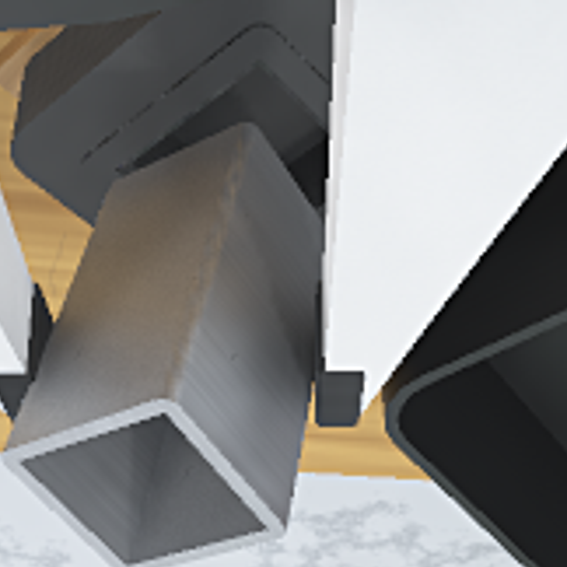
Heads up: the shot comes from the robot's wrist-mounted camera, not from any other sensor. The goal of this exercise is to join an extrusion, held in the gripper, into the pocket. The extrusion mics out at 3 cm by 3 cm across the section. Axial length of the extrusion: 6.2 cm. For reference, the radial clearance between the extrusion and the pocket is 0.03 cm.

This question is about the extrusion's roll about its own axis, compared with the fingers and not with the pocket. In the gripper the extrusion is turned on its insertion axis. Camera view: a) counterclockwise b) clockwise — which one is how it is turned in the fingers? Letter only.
a

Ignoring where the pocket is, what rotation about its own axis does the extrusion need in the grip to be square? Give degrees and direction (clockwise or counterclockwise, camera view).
31° clockwise

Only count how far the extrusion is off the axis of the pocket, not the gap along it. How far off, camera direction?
1.5 mm too close to the camera.

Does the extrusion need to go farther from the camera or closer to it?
Farther from the camera, by 1.5 mm.

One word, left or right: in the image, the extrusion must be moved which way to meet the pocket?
right

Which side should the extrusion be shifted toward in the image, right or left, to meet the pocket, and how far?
Right, 4.6 mm

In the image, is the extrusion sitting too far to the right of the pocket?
No

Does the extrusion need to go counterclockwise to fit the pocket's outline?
Yes

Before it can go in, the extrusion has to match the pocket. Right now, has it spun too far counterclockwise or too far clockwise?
clockwise

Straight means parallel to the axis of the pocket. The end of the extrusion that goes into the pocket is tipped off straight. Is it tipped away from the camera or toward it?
away

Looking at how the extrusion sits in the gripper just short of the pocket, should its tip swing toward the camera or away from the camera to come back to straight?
Its tip should swing 4° toward the camera.

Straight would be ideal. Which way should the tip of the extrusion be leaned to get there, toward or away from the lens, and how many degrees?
Toward the lens, 4°

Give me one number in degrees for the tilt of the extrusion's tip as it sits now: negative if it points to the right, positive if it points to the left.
-10°

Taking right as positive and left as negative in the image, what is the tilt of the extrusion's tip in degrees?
10°
